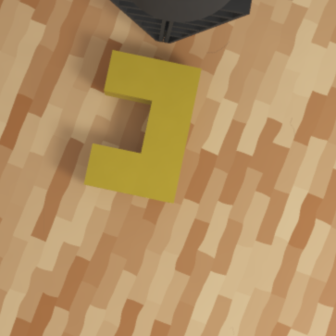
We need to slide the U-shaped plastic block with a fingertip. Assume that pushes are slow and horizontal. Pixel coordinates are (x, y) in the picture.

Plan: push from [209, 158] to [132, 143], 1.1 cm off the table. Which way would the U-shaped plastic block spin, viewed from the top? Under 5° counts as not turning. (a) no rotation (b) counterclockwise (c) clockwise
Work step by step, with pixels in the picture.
In the picture, it goes mostly left.
The center of mass is at [148, 129].
The push's line passes below the center of mass.
Pushing left, below the center of mass, turns it clockwise.
Answer: c
